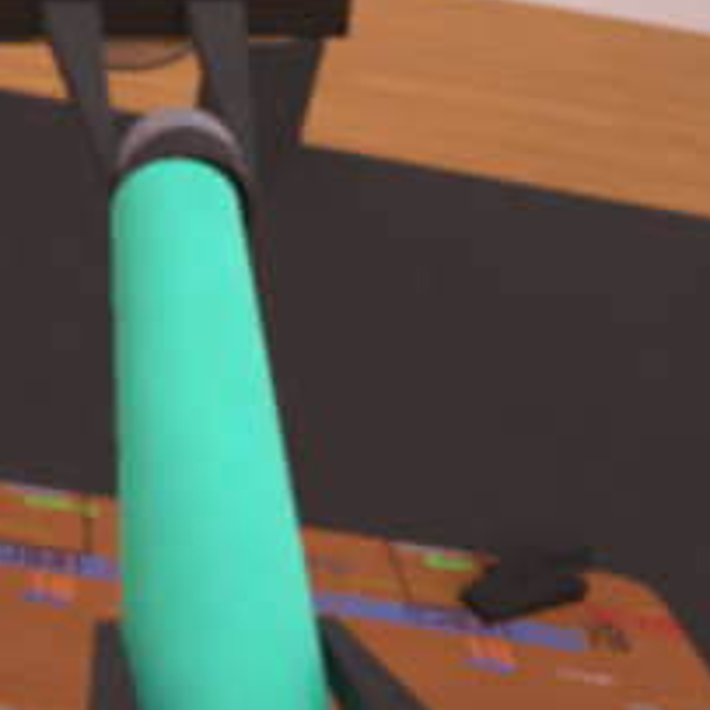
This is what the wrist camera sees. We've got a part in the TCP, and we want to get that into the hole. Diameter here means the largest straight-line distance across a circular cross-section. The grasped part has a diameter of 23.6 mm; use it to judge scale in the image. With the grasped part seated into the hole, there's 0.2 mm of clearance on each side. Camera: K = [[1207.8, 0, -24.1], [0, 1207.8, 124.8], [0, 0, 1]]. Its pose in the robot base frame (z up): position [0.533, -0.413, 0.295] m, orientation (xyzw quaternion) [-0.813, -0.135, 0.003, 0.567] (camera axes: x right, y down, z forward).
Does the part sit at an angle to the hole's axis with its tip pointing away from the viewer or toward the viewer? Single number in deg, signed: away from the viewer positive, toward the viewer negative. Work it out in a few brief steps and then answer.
Tip at [174, 212]
50 mm back along its center line: [193, 396]
If it were straight, that would be at [204, 334]
The difference has a component of 62.8 px away from the viewer
At about 5.89 px/mm, that's 62.8 / 5.89 = 10.7 mm
Its tail end leans asin(10.7 / 50) = 12° that way, so its tip points toward the viewer
So: -12
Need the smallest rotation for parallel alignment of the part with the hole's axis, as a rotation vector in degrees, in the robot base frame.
[-13, -2, -1]
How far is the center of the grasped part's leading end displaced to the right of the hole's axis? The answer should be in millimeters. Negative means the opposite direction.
-3.0
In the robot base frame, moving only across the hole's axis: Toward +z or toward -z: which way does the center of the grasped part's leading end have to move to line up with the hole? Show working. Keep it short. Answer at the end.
Move to the right ≈ 3.0 mm, along [0.89, 0.16, 0.43]
Move away from the viewer ≈ 6.5 mm, along [0.43, 0.01, -0.90]
z: 3.0 × 0.43 + 6.5 × -0.9 = -4.6 mm
So: -z
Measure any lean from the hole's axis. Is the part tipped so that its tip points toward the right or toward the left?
Its tip points toward the right.
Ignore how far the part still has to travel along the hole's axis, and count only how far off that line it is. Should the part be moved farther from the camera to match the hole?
Yes
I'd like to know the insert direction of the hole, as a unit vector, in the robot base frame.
[-0.15, 0.99, -0.06]
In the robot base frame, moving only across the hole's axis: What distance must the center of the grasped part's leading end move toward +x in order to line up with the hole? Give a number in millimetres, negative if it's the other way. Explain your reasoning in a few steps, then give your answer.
Move to the right ≈ 3.0 mm, along [0.89, 0.16, 0.43]
Move away from the viewer ≈ 6.5 mm, along [0.43, 0.01, -0.90]
x: 3.0 × 0.89 + 6.5 × 0.43 = 5.5 mm
So: 5.5
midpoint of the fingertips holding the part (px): [212, 635]
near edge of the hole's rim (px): [177, 159]
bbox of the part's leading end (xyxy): [112, 160, 237, 262]
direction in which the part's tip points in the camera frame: [0.08, -0.51, 0.86]
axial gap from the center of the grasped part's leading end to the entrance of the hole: 13.2 mm
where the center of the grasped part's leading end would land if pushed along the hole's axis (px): [168, 188]
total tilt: 13°
